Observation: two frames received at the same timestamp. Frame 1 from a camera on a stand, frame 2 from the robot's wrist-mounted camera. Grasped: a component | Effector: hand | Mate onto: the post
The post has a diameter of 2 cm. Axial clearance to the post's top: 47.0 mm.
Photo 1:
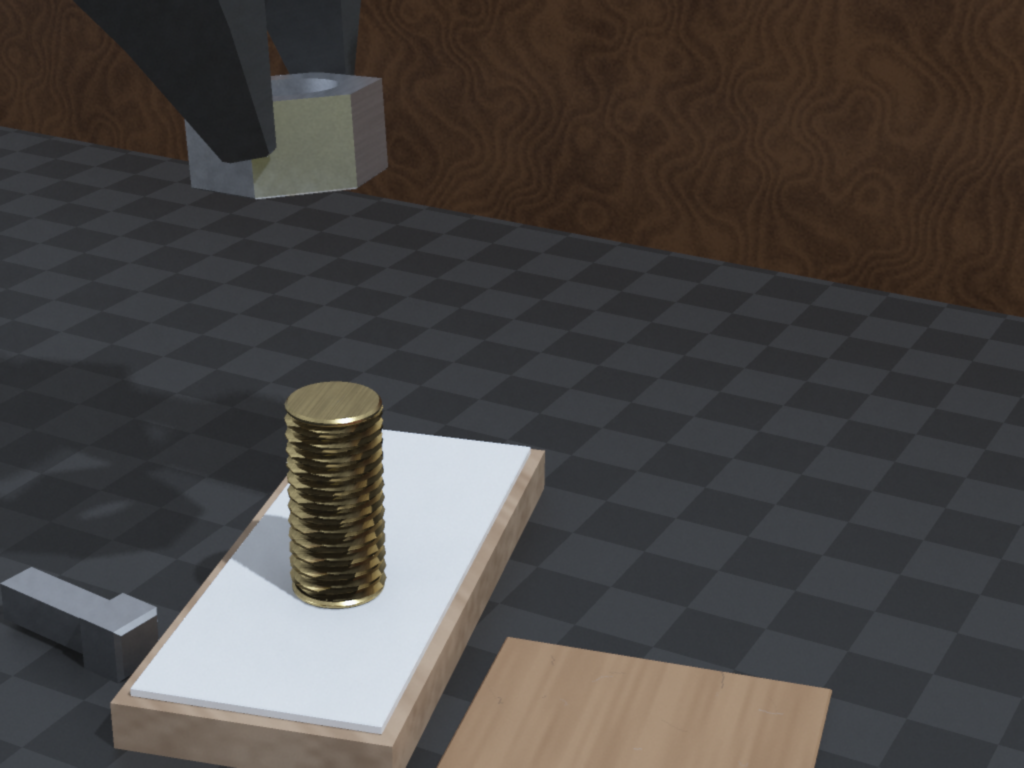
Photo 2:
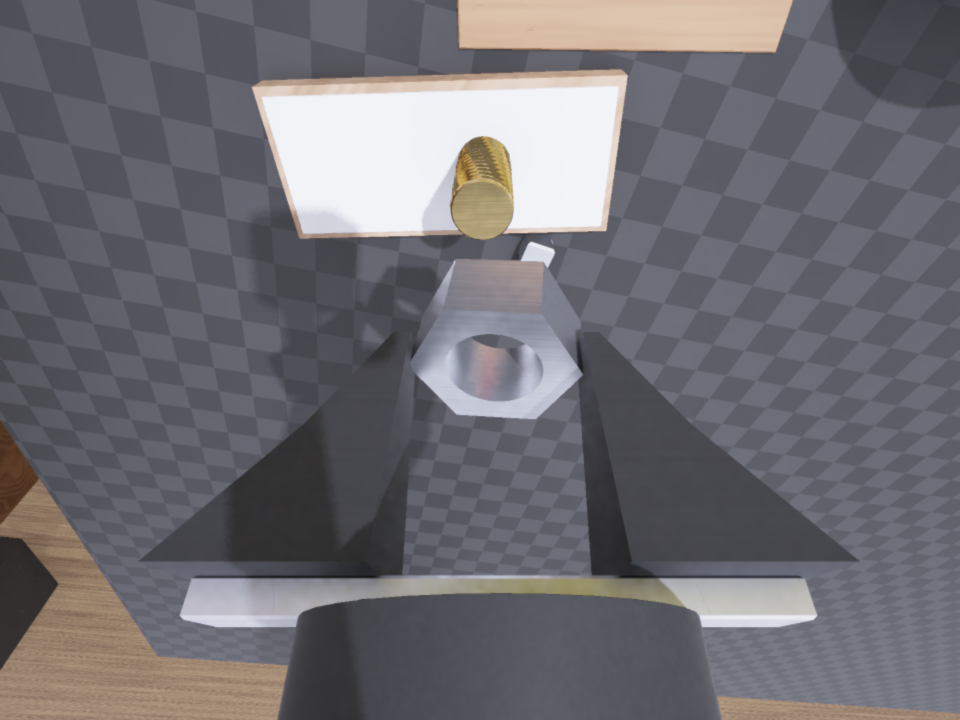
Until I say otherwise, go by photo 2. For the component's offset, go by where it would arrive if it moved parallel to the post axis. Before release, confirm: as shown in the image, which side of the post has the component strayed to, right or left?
Right
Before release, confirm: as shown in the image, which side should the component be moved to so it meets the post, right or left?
Left
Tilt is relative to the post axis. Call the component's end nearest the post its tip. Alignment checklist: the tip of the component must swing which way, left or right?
left
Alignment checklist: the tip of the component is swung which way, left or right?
right
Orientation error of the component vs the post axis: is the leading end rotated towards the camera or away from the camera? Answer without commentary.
Towards
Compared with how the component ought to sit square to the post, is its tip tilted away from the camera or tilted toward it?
Toward it
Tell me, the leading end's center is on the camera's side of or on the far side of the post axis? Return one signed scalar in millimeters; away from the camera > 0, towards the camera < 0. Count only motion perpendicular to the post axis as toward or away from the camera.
5.2
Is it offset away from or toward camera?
Away
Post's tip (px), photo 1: [333, 400]
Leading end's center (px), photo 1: [291, 178]
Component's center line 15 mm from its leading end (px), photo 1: [284, 98]
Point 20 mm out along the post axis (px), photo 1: [330, 306]
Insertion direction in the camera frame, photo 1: [-0.01, 0.91, 0.41]
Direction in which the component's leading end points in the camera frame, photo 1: [0.05, 0.95, 0.30]
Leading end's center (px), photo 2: [500, 317]
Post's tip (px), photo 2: [482, 211]
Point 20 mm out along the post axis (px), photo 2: [481, 242]
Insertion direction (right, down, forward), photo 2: [0.00, -0.66, 0.75]
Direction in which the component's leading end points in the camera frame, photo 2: [0.10, -0.72, 0.69]
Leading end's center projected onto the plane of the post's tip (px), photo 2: [498, 227]
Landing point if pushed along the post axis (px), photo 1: [299, 407]
